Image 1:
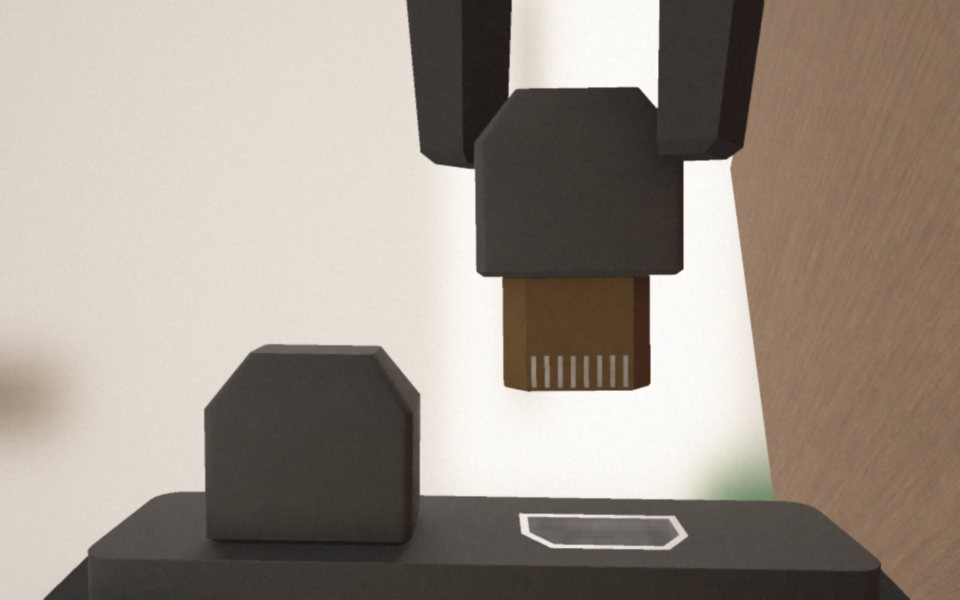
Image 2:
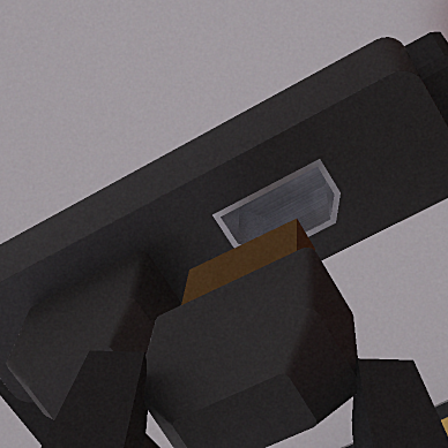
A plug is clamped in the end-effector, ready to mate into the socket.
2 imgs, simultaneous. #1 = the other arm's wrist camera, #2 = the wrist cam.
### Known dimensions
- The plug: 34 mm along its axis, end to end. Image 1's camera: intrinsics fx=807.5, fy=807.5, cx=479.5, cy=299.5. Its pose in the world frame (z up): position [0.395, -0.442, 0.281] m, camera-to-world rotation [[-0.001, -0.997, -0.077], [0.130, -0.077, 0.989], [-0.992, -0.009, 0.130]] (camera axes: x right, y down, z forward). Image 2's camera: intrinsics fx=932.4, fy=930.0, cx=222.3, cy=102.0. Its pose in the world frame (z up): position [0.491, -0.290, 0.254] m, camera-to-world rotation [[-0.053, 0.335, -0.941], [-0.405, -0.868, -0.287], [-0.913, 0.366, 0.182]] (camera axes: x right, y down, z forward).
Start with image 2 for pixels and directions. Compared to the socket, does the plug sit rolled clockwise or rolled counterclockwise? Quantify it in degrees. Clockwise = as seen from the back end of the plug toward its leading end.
Clockwise, 0.9°
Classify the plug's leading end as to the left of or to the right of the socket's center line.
Left
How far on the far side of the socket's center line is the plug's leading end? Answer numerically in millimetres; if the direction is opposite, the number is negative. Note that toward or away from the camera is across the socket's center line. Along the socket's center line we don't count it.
0
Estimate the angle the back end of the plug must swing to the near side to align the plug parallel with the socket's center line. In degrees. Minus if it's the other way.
-0.9
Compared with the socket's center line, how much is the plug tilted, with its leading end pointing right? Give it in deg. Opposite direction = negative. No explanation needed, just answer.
2.2
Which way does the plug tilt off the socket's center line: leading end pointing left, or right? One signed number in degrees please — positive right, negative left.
2.2
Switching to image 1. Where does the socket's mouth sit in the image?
(603, 531)
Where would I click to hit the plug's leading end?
(576, 385)
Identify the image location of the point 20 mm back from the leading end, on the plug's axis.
(575, 213)
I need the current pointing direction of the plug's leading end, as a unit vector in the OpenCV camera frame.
[0.01, 1.00, 0.05]
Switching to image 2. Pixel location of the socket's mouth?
(282, 214)
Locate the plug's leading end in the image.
(257, 268)
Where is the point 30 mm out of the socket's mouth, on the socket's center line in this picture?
(287, 321)
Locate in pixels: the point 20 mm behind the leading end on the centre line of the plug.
(250, 350)
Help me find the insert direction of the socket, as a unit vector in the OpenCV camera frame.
[0.04, -0.33, 0.94]
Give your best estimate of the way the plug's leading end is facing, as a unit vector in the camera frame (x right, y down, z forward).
[0.08, -0.32, 0.95]
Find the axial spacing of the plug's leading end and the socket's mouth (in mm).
17 mm
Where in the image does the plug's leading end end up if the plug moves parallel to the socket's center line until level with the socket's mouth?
(258, 214)
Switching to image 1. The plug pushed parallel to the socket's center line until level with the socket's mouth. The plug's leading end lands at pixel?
(573, 525)
